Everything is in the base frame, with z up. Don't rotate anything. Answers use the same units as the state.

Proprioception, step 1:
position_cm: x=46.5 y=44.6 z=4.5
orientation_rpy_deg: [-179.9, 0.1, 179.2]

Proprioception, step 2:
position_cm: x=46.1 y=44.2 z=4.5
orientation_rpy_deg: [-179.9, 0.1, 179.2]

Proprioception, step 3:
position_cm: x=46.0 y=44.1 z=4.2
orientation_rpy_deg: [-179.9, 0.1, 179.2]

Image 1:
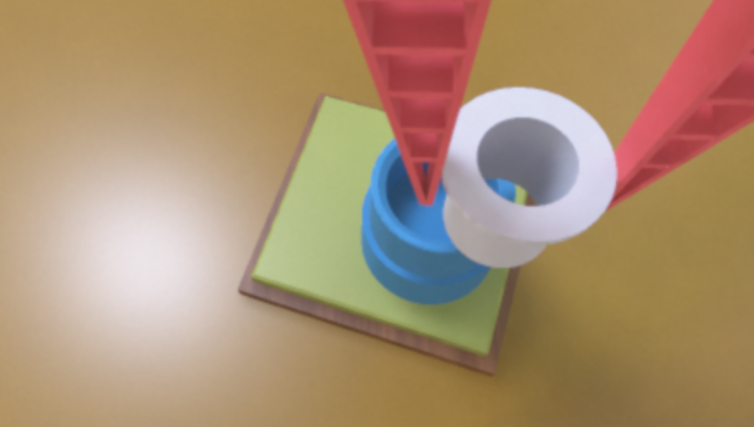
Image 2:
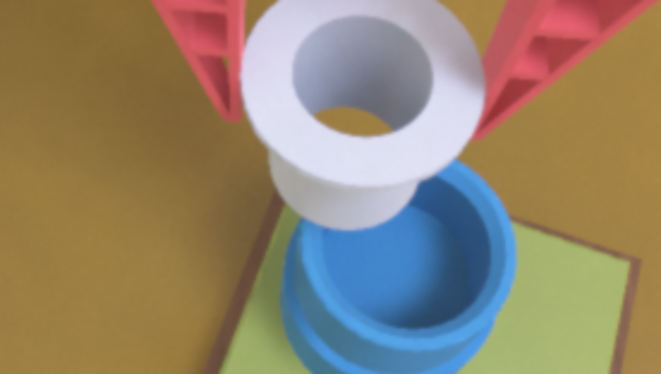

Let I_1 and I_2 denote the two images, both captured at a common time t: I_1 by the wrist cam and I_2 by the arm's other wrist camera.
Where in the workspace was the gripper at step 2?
x=46.1 y=44.2 z=4.5

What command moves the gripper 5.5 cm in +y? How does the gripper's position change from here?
x=0.0 y=5.5 z=0.0

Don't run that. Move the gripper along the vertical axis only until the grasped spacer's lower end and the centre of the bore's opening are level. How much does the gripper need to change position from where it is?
x=0.0 y=0.0 z=-0.7
